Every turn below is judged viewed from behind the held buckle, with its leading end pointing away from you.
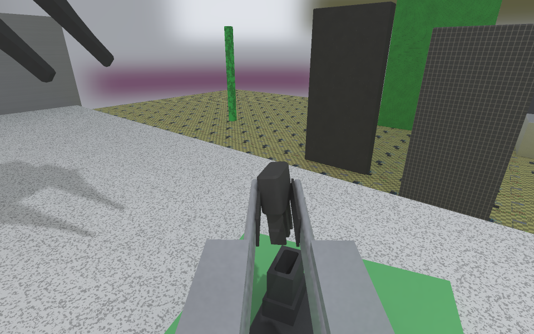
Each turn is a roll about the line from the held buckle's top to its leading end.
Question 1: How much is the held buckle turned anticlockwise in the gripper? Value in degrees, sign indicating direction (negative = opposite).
-17.1
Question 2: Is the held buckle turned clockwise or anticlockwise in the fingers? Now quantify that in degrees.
clockwise, 17.1°
